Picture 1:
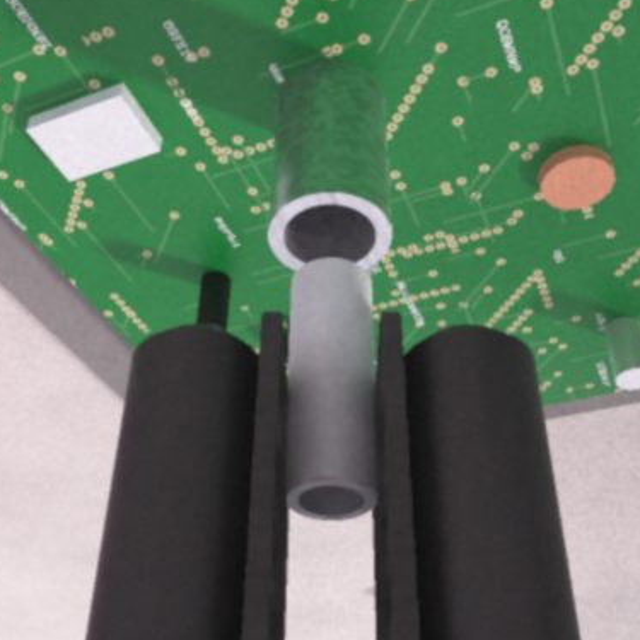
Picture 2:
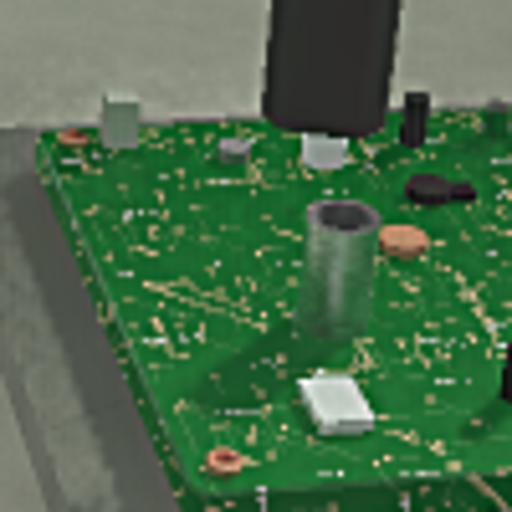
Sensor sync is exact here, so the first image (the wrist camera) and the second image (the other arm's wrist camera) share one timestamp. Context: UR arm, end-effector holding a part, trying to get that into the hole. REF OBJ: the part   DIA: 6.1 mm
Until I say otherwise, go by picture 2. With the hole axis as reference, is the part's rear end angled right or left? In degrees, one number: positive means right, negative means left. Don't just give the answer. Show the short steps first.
Tip at (323, 159)
10 mm back along its center line: (330, 94)
If it were straight, that would be at (330, 94)
The difference has a component of 0.0 px left
At about 7.43 px/mm, that's 0.0 / 7.43 = 0.0 mm
Its rear end leans asin(0.0 / 10) = 0° that way
Answer: 0
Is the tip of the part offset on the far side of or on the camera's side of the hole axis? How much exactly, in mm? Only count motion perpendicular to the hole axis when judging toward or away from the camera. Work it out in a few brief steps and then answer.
Picture 2: tip at (323, 159), hole at (343, 216)
Picture 1: tip at (331, 284), hole at (329, 237)
Let g be the gap along the axis, d the offset away from picture 2's camera, and s the offset to the right in picture 2
s ≈ -3.6 mm
In picture 2 it looks 7.4 mm out along the axis: 0.88 g + 0.47 d = 7.4
In picture 1 it looks 0.1 mm across the axis (right is positive): 1.0 d + 0.03 s = 0.1
Solving: g = 8.3 mm, d = 0.2 mm
Answer: 0.2 mm to the far side
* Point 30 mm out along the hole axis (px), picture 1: (328, 578)
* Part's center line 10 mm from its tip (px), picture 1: (331, 395)
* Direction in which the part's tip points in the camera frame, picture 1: [0.03, -0.80, 0.60]
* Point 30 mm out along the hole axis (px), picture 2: (365, 19)
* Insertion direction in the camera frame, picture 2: [-0.03, 0.90, 0.44]
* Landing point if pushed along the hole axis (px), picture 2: (317, 212)
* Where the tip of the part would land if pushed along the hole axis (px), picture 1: (331, 206)
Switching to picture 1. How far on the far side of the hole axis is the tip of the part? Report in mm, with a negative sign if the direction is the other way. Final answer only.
-3.7
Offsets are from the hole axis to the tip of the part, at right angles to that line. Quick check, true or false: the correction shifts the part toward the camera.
False
